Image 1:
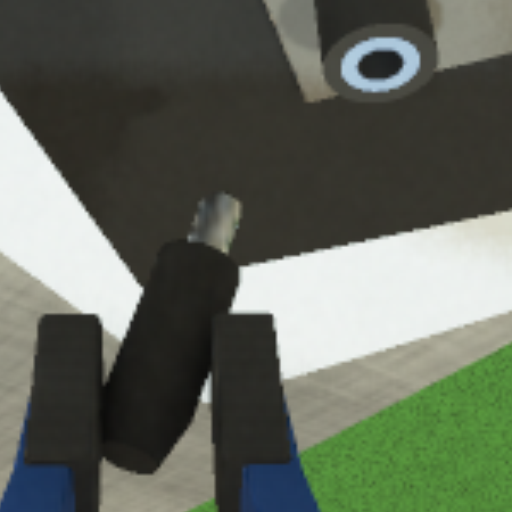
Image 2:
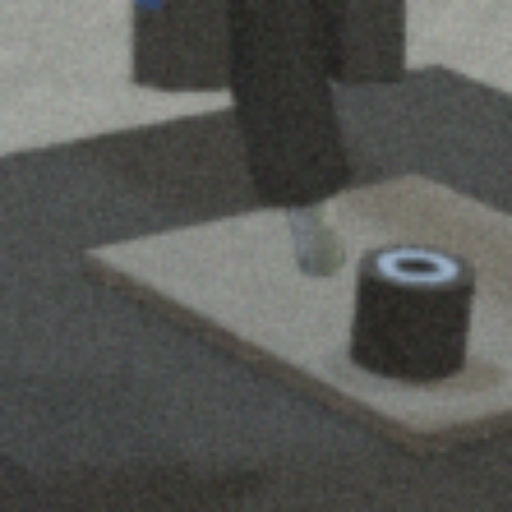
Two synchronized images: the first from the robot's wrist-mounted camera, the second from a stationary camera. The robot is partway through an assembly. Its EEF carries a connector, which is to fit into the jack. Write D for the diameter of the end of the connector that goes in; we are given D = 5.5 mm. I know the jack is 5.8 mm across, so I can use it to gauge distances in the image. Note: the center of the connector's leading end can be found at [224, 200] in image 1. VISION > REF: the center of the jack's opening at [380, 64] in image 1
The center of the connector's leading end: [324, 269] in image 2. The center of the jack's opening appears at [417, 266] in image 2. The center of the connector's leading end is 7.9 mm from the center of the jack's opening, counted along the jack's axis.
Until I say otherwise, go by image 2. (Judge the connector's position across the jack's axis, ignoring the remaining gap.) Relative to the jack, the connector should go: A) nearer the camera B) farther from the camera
B
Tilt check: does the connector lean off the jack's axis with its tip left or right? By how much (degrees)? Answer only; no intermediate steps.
Right, 17 deg
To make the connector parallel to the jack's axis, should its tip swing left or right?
Left
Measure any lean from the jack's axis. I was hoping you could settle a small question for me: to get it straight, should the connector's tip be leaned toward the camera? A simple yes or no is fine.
Yes
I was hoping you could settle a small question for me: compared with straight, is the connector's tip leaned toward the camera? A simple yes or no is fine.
No
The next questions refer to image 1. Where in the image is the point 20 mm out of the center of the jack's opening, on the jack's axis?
[401, 192]
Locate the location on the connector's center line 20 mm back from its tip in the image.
[177, 325]
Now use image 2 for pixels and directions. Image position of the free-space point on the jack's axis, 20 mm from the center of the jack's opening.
[435, 109]
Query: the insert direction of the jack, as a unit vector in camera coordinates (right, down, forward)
[-0.03, 0.88, 0.48]
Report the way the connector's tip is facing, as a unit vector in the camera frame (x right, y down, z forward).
[0.28, 0.80, 0.53]
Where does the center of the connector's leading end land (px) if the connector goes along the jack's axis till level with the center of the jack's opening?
[318, 333]
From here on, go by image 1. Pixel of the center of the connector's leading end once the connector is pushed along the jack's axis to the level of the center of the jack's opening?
[221, 154]
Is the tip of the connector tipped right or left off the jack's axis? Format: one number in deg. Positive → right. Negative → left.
+19
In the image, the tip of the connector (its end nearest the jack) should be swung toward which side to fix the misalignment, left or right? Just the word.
left
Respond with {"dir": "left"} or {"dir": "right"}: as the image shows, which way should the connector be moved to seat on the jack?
{"dir": "right"}
